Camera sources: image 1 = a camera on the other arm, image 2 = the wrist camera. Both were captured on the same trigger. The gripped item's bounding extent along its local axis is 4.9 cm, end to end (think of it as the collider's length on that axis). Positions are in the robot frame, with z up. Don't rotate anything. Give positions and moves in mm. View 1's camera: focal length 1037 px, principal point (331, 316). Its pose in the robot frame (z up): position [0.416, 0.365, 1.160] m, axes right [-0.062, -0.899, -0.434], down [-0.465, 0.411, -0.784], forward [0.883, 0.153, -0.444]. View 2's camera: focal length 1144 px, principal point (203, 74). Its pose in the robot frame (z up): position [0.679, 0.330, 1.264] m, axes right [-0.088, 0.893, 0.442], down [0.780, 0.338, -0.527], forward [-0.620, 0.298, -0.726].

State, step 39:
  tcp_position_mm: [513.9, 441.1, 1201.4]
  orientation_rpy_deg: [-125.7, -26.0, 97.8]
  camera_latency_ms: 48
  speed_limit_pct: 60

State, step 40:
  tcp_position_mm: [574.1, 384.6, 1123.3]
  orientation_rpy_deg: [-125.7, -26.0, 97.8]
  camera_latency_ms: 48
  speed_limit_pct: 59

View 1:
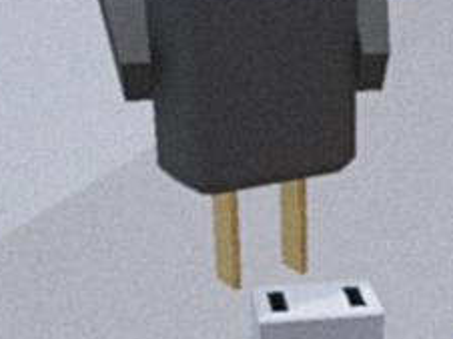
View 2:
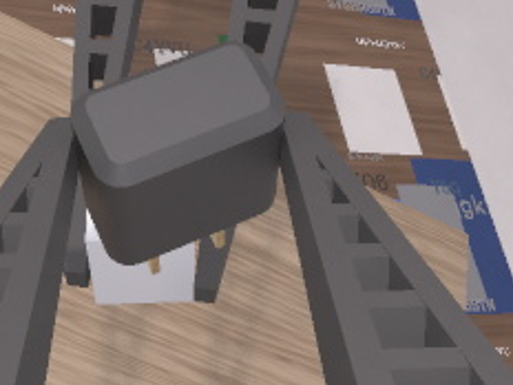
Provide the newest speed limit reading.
59%

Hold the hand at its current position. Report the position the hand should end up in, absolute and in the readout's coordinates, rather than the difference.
[574.1, 384.6, 1123.3]

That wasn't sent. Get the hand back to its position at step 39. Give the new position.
[513.9, 441.1, 1201.4]
